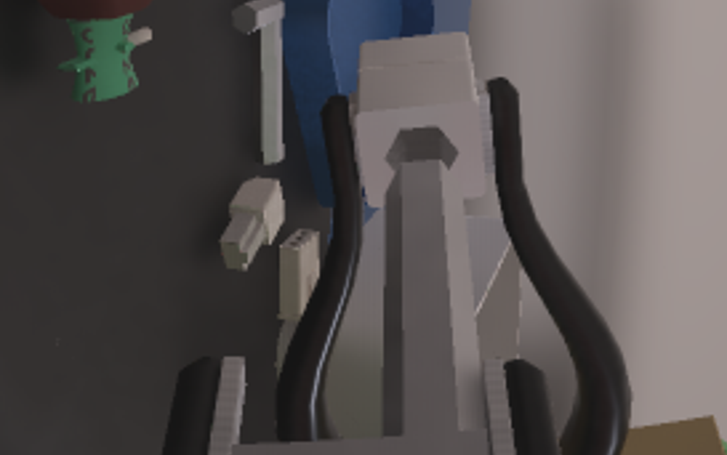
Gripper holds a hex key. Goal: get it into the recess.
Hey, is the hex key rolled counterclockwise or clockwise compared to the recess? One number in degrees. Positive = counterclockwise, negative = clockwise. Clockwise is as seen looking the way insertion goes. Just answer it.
0
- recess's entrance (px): (421, 155)
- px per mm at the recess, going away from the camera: 6.3
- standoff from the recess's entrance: 7.9 mm
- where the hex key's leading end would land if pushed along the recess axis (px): (421, 156)
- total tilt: 0°
